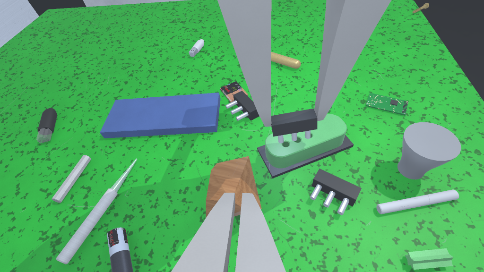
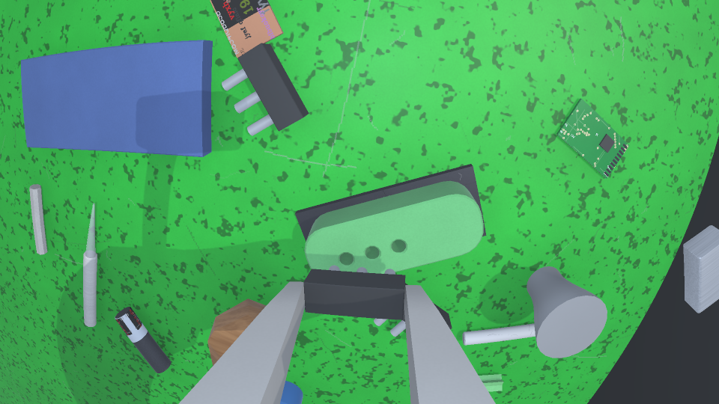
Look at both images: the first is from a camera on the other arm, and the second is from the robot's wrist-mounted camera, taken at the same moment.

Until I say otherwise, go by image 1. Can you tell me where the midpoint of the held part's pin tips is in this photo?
[294, 139]
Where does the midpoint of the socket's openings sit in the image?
[297, 139]
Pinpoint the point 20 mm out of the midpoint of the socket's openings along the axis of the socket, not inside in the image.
[298, 125]
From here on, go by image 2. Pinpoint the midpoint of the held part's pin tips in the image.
[362, 272]
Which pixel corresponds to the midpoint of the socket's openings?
[372, 253]
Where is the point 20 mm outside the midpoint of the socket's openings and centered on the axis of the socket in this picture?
[371, 277]
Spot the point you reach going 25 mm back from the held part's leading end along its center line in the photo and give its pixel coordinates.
[353, 300]
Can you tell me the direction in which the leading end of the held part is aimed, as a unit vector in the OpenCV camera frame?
[0.13, -0.25, 0.96]
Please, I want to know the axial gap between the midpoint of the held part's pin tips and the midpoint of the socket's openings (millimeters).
7.4 mm
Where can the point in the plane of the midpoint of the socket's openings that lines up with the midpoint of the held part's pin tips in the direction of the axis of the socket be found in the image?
[362, 263]
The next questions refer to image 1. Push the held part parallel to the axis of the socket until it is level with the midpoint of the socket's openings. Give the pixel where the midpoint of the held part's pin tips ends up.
[294, 144]
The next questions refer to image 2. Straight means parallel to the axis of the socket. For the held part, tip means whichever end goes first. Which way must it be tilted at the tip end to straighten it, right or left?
left
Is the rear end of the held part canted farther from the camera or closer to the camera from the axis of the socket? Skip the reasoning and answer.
closer
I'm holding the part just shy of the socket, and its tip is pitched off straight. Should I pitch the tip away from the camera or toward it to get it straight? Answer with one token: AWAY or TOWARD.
TOWARD
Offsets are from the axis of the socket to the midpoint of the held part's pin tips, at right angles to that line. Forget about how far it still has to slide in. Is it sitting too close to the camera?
No
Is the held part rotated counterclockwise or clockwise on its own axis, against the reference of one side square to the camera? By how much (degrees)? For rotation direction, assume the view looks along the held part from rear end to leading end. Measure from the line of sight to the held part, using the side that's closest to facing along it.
counterclockwise, 14°
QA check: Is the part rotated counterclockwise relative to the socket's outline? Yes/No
No
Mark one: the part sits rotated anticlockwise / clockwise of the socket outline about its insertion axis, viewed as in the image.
clockwise
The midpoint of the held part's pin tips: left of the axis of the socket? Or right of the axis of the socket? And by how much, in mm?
left, 3.9 mm
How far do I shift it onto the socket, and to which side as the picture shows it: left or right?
3.9 mm to the right
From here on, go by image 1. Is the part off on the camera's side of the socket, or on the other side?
the camera's side
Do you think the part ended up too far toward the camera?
Yes
